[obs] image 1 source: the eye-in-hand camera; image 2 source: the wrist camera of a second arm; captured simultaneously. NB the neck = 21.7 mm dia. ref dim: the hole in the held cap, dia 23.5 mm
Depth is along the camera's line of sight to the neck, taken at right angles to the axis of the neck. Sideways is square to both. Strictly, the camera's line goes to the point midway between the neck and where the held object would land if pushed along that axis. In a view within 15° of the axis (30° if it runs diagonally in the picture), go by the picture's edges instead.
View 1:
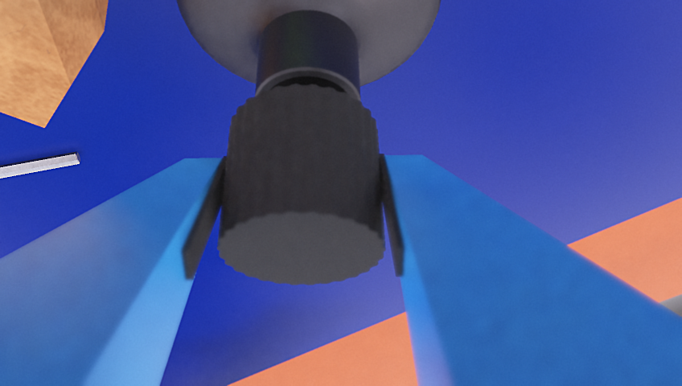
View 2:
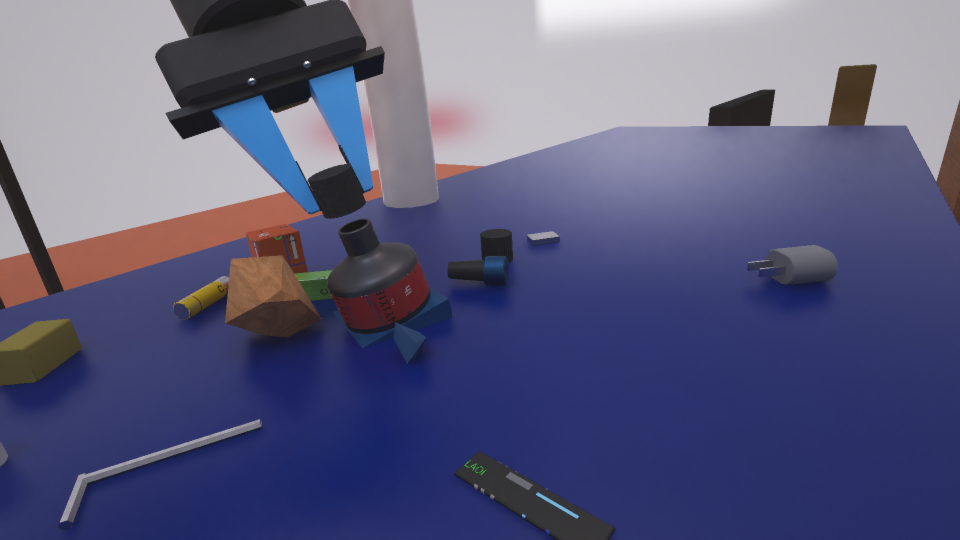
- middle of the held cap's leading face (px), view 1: (304, 134)
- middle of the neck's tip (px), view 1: (307, 106)
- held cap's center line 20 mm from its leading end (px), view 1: (302, 228)
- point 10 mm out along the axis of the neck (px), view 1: (307, 145)
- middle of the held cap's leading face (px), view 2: (345, 209)
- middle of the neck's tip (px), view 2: (354, 225)
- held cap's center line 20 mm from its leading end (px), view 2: (332, 179)
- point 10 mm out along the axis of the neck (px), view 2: (347, 211)
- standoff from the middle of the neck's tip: 10.8 mm
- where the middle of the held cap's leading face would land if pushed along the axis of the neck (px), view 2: (351, 224)
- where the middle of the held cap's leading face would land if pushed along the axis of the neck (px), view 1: (305, 90)

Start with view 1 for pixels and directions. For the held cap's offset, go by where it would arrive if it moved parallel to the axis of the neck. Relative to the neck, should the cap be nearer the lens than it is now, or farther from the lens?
Farther

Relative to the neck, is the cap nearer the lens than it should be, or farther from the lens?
Nearer

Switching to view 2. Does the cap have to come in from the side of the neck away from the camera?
Yes

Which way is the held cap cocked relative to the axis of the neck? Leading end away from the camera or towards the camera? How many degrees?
0.0°
